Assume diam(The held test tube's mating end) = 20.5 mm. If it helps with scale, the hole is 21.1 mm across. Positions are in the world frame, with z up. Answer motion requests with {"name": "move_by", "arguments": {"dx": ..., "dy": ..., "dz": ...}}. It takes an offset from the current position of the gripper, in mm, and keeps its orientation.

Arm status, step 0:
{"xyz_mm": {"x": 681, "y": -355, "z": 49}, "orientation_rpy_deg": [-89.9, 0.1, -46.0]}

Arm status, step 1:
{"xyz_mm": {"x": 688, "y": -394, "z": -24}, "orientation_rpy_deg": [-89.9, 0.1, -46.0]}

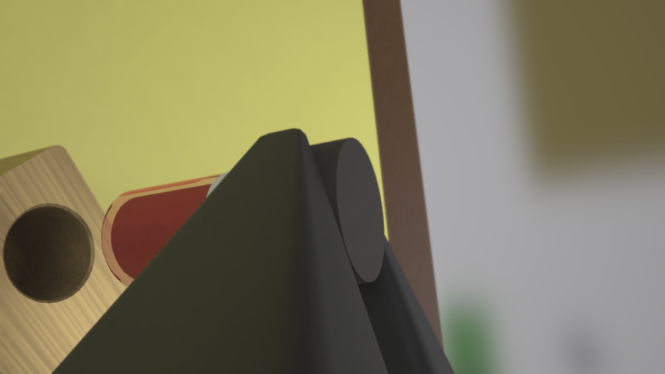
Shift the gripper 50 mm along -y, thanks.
{"name": "move_by", "arguments": {"dx": 0, "dy": -50, "dz": 0}}
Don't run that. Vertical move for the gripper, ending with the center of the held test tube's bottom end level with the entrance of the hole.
{"name": "move_by", "arguments": {"dx": 0, "dy": 0, "dz": -25}}
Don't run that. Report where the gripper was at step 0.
{"x": 681, "y": -355, "z": 49}
